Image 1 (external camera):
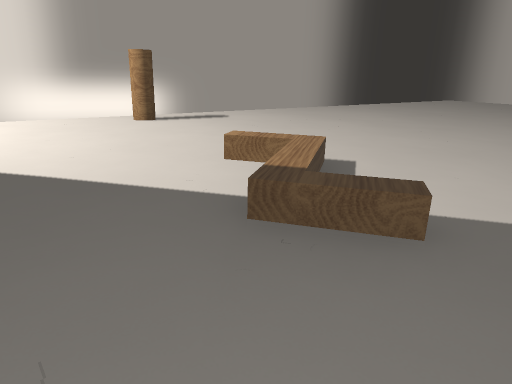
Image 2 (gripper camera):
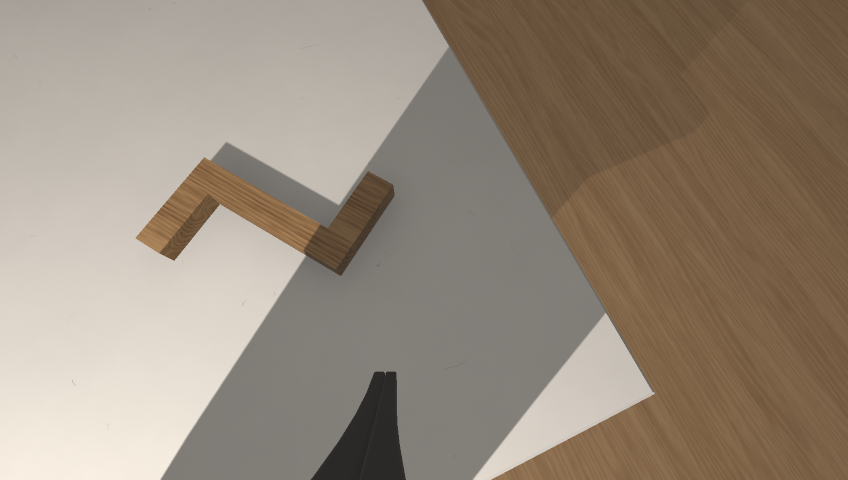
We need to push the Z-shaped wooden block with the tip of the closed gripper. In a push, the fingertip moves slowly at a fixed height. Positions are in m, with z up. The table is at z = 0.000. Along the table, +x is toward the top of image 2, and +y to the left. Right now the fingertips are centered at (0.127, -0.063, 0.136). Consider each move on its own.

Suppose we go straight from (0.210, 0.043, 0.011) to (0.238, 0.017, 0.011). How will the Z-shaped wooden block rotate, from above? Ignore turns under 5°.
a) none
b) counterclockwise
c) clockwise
a

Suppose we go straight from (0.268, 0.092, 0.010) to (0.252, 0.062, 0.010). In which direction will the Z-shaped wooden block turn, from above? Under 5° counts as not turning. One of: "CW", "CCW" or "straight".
straight

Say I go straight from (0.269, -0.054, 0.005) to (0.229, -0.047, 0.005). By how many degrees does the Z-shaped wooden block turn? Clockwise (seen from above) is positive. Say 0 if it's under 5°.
20

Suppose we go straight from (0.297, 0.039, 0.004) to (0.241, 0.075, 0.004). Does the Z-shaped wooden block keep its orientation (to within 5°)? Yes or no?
No

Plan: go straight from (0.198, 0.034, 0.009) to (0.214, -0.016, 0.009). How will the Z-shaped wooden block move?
It slides, and turns counterclockwise by about 15° (seen from above).

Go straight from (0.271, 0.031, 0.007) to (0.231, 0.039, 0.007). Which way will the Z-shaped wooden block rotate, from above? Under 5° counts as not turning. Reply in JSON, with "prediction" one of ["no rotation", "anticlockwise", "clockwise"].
{"prediction": "anticlockwise"}
